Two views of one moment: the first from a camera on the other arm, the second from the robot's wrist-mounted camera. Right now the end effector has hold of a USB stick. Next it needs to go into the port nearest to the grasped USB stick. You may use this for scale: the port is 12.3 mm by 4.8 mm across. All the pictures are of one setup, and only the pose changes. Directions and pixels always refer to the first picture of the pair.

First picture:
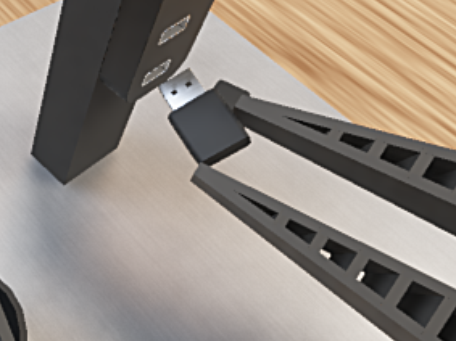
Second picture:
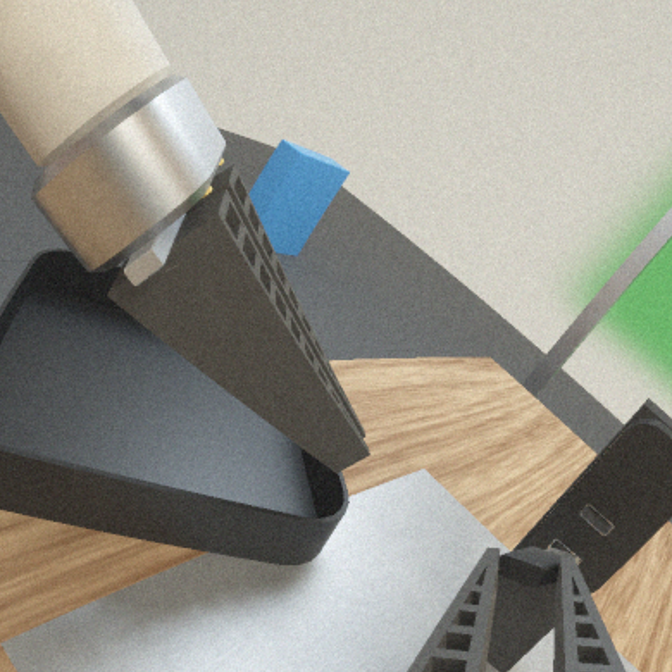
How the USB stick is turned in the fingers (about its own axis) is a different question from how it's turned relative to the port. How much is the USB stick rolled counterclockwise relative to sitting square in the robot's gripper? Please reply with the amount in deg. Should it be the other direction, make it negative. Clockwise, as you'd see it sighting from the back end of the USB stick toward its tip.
-5

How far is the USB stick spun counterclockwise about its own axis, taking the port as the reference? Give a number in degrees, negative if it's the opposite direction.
32

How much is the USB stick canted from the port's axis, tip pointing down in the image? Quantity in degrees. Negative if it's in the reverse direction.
-15

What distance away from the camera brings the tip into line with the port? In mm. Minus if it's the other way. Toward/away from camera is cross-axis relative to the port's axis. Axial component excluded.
2
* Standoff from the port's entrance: 7 mm

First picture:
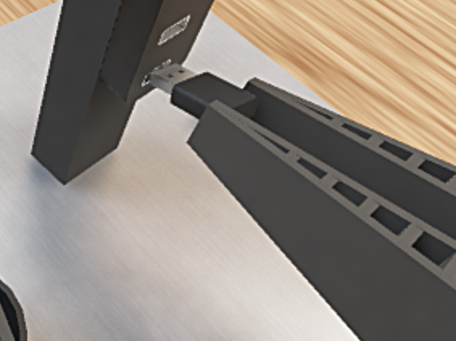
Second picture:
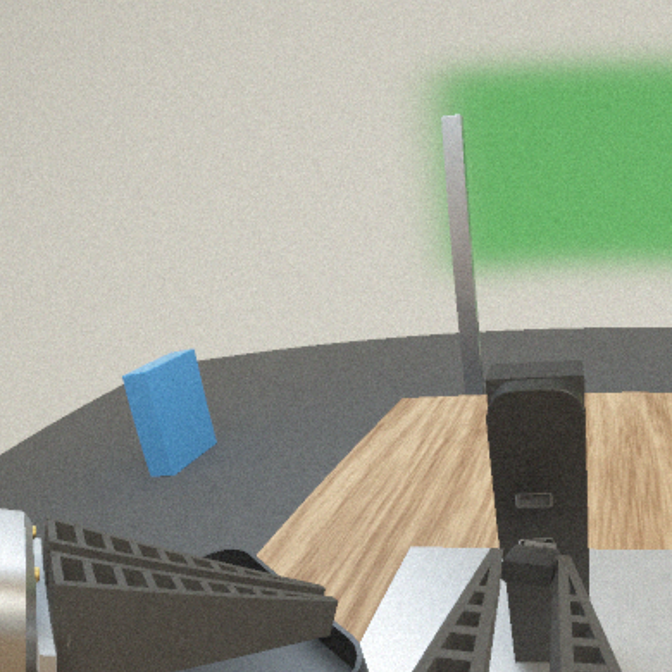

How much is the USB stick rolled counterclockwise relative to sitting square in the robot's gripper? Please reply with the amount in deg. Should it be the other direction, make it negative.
2

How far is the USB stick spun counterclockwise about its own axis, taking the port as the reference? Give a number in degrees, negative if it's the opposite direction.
-6

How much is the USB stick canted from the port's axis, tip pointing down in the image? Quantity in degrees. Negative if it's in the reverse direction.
7

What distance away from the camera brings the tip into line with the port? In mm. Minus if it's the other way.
-1
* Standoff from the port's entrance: 2 mm
